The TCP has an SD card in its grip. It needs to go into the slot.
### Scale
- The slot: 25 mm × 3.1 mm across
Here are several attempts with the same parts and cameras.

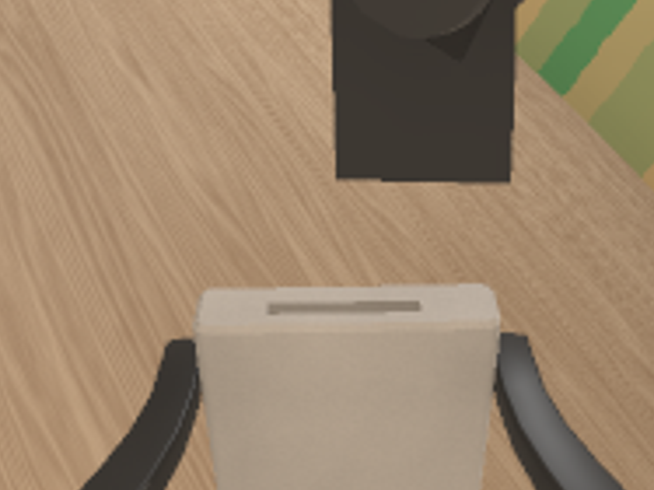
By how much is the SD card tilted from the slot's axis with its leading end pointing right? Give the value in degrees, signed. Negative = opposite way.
1

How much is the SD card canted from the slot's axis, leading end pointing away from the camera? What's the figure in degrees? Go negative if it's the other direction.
-7

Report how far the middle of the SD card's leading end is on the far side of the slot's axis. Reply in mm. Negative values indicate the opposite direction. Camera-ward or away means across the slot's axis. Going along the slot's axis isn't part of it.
-8.3

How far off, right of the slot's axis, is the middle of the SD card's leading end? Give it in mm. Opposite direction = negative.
11.7

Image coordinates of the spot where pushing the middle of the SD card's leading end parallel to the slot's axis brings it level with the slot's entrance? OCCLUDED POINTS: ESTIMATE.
(417, 339)

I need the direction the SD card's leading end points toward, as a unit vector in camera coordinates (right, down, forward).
[0.04, 0.92, 0.38]

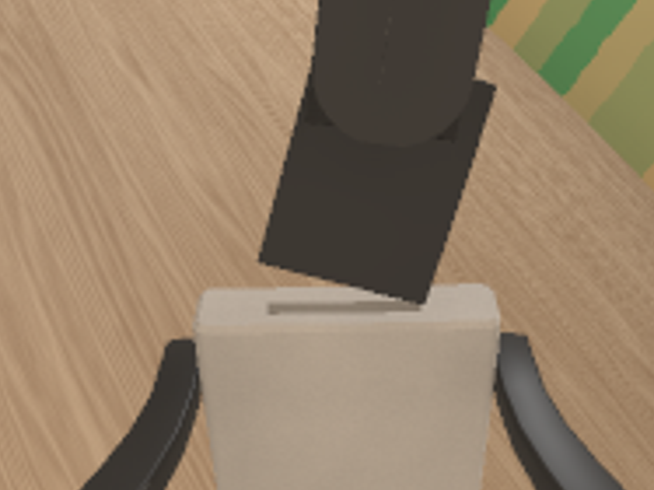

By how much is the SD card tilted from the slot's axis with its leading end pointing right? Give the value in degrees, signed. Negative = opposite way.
-17

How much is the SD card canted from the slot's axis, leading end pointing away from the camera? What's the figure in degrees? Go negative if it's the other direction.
-12

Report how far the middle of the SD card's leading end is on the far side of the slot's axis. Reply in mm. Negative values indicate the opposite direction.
-14.9

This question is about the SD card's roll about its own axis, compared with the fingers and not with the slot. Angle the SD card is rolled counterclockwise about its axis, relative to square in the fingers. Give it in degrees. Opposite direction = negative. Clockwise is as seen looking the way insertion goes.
-2

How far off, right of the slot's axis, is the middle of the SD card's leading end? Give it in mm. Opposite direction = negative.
-0.3

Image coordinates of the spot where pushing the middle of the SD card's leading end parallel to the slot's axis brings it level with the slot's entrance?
(343, 366)

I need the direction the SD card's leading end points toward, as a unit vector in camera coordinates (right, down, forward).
[-0.26, 0.92, 0.30]

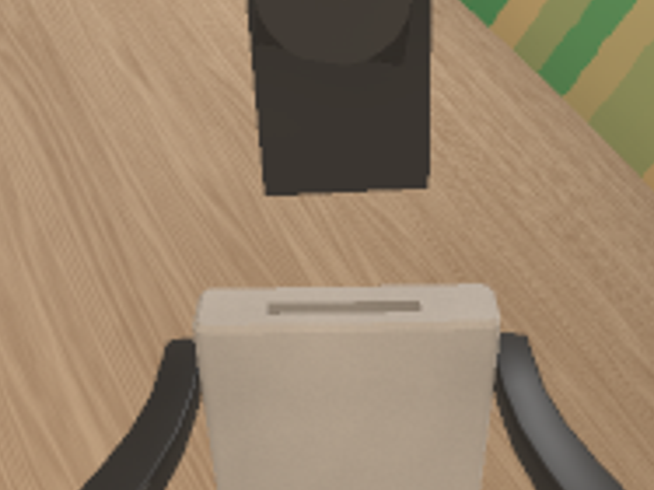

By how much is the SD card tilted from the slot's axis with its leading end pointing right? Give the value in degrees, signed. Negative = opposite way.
1

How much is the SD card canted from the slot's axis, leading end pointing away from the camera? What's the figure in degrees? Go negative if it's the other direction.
3

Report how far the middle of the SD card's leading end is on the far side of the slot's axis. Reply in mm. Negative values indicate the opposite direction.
-2.4

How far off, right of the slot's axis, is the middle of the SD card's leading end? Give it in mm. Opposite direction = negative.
0.7

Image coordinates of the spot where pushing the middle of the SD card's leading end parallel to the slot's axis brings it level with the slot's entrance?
(348, 316)

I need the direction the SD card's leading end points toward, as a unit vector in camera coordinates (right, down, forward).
[0.06, 0.84, 0.55]

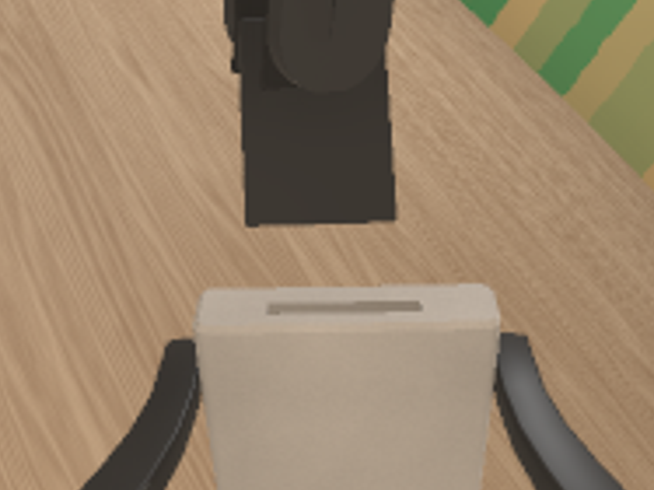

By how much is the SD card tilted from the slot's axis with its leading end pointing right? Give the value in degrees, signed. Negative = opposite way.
2

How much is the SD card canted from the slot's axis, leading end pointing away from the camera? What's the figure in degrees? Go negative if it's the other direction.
-34

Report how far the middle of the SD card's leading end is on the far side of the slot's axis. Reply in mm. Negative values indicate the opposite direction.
0.2

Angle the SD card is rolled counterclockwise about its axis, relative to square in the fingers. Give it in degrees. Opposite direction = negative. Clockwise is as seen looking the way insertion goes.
-17

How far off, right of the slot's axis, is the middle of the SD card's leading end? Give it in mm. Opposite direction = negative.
-2.9

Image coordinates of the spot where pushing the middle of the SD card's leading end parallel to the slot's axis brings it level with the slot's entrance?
(325, 307)

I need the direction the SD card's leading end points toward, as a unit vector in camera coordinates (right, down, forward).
[0.05, 1.00, -0.07]

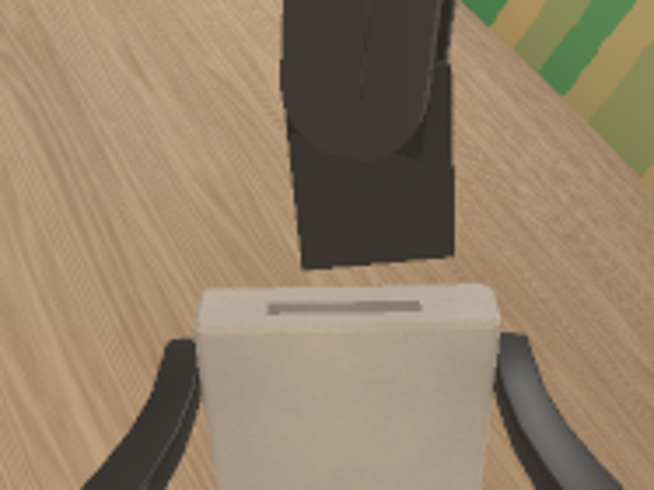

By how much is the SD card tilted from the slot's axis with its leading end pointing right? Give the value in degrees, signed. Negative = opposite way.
3

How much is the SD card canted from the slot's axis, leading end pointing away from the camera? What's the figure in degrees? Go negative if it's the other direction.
0

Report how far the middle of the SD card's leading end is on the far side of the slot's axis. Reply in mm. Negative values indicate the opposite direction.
0.4

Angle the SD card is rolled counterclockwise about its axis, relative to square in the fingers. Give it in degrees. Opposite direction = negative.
20

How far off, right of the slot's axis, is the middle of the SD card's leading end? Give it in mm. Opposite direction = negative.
5.5

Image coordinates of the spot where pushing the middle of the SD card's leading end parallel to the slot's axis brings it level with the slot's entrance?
(377, 305)

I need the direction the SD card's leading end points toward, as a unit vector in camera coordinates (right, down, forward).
[0.09, 0.86, 0.50]

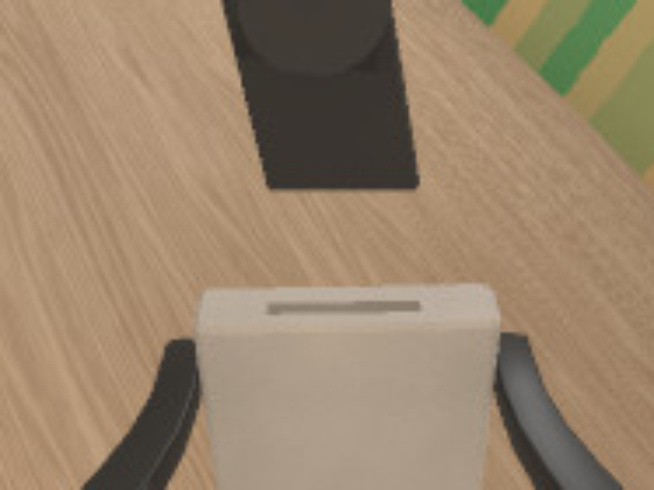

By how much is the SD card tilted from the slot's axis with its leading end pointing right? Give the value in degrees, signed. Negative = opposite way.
9

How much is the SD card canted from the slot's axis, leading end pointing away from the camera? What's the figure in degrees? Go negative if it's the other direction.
2

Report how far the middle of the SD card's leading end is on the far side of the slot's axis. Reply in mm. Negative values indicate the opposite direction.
3.0

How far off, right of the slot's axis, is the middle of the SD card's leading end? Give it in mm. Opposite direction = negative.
0.1

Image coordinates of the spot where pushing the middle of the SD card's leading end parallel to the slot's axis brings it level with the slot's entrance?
(344, 296)

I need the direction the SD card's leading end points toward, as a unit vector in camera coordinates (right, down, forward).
[0.19, 0.83, 0.52]

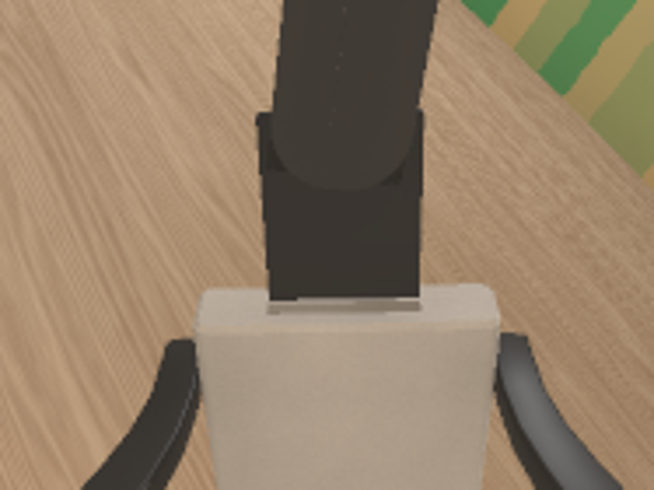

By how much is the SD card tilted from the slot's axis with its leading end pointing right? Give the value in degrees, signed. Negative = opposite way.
0

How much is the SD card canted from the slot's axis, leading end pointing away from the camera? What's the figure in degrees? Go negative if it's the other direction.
0

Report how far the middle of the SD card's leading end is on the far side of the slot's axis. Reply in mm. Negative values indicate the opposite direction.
0.0

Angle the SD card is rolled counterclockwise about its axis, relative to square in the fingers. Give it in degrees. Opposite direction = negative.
0

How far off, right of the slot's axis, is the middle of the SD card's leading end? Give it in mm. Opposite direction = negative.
0.0

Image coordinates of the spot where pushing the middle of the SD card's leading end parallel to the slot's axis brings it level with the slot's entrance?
(344, 307)

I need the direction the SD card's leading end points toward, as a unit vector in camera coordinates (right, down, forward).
[0.04, 0.86, 0.50]

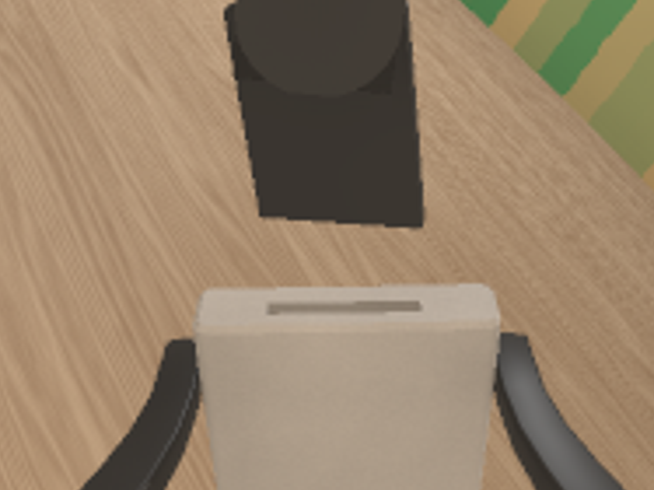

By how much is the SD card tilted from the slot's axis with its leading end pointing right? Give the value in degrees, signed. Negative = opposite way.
5

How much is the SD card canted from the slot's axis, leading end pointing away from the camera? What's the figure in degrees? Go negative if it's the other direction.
2

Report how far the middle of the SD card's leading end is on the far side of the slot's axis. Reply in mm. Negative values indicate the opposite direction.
-8.0

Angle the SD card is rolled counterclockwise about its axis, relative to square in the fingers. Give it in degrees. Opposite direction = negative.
-18

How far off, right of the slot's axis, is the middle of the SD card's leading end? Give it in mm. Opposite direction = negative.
-0.3

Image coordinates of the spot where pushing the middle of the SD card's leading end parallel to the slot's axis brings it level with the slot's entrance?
(342, 337)

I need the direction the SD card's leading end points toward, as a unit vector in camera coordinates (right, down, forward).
[0.13, 0.84, 0.52]
